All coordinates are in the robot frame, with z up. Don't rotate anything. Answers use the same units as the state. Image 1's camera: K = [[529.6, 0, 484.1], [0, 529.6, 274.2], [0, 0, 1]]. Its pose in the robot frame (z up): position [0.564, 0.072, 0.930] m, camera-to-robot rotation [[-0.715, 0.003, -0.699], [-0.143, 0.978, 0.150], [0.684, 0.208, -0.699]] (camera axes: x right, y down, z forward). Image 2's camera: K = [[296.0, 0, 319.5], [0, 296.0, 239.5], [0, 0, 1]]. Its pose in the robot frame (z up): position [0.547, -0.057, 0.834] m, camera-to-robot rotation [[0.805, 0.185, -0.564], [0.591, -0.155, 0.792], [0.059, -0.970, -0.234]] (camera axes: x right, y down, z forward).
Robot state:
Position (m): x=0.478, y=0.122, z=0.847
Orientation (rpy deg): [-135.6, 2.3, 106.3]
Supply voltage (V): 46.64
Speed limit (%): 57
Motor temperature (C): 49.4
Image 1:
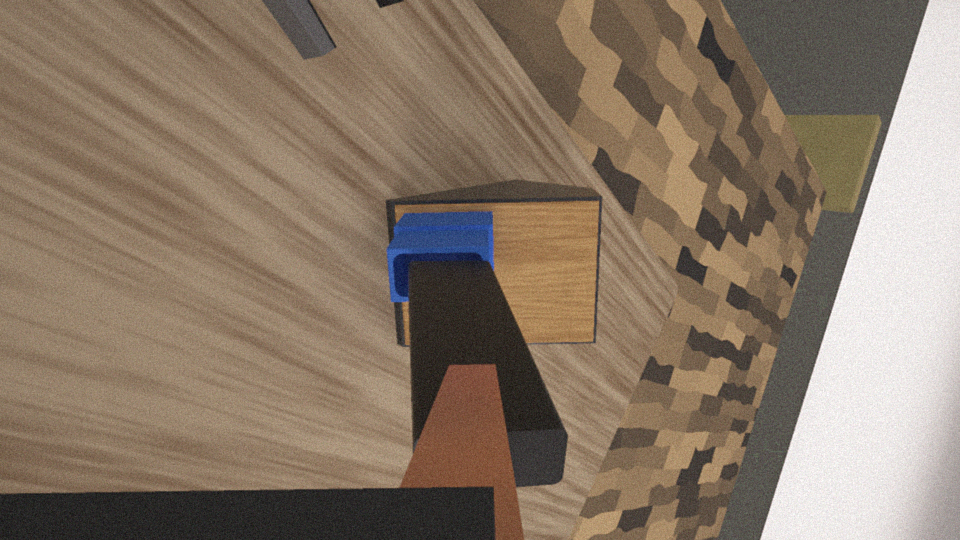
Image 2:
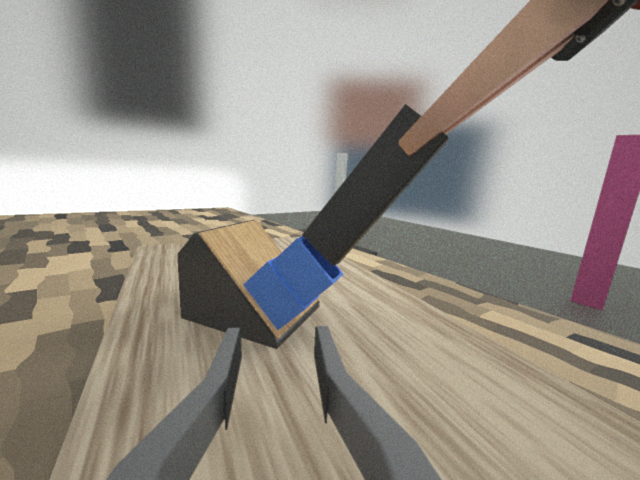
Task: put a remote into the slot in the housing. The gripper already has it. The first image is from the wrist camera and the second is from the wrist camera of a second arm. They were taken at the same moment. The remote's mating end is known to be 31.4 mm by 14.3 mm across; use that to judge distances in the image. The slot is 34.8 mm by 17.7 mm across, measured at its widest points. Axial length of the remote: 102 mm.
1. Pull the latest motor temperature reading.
49.4 C
